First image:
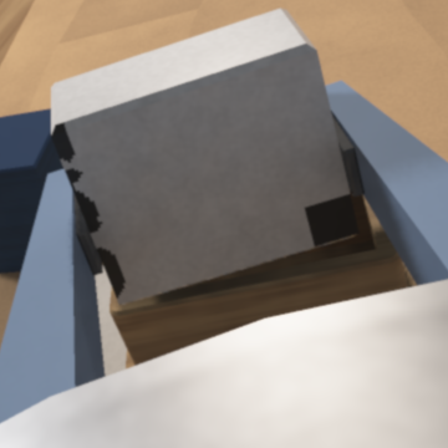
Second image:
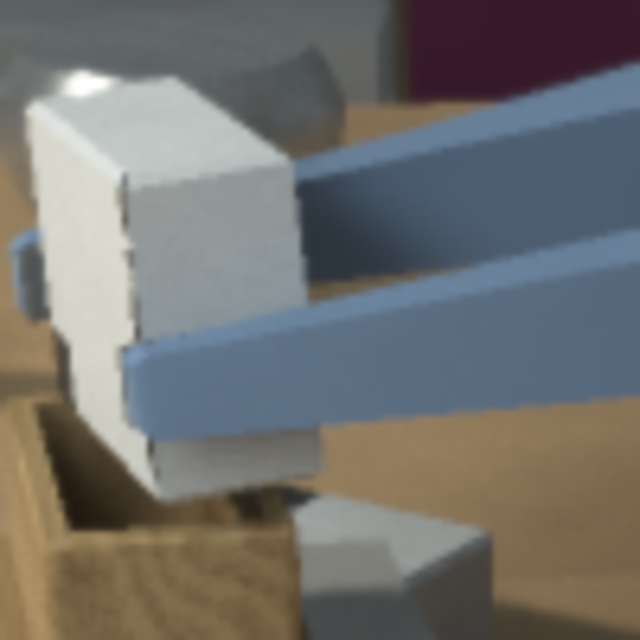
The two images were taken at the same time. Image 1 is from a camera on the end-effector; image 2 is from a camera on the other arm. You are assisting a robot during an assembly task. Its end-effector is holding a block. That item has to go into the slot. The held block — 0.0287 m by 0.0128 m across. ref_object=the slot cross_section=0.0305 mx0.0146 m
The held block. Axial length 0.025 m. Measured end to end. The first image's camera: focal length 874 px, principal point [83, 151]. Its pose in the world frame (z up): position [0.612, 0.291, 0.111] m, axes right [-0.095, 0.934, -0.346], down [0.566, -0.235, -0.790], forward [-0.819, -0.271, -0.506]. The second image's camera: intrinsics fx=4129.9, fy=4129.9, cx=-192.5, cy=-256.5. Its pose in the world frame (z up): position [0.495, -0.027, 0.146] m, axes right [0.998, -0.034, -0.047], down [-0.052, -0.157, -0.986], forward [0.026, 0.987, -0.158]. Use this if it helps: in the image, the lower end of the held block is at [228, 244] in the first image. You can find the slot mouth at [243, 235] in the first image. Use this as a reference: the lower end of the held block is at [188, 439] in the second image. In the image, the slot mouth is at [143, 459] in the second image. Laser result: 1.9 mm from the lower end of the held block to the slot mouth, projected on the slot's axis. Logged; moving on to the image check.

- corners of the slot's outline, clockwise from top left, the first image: [131, 224], [357, 174], [377, 248], [125, 299]
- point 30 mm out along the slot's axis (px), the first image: [173, 30]
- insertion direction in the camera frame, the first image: [0.35, 0.79, 0.51]
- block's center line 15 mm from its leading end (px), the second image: [166, 251]
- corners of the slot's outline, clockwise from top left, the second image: [32, 402], [212, 392], [265, 521], [68, 532]
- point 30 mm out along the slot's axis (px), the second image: [130, 80]
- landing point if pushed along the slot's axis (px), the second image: [189, 463]
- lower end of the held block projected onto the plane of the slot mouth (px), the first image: [232, 255]
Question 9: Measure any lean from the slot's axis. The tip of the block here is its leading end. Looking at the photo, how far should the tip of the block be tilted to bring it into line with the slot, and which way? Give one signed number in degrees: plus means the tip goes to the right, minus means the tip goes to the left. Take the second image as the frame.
-4°
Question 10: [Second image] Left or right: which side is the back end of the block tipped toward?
Left
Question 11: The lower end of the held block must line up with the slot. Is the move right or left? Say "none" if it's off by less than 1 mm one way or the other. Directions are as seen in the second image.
left
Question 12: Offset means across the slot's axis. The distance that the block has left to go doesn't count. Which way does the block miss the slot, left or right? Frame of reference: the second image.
right
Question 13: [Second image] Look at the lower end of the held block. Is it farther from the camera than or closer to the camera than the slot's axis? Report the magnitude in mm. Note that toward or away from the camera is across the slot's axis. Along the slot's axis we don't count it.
1.2 mm closer
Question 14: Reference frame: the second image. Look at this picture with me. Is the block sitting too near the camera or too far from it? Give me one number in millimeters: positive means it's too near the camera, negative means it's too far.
+1.2 mm
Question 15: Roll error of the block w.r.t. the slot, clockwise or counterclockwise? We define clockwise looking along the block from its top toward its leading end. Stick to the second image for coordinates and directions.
counterclockwise
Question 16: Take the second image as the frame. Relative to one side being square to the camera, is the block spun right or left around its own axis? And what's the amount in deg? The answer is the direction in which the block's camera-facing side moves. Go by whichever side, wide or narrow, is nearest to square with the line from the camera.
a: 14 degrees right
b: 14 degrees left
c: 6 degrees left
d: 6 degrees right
a
